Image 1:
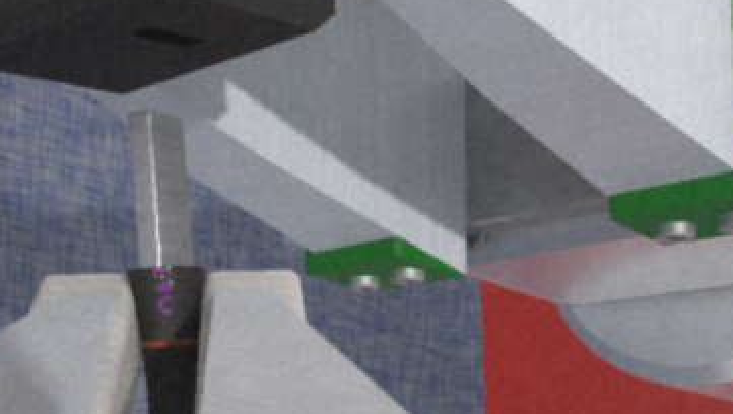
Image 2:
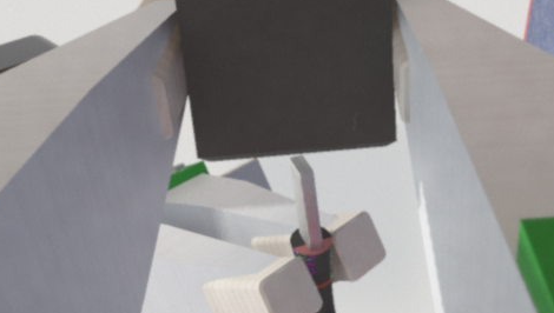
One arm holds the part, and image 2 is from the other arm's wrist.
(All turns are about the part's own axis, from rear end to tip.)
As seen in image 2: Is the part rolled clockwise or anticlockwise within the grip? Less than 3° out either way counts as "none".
clockwise
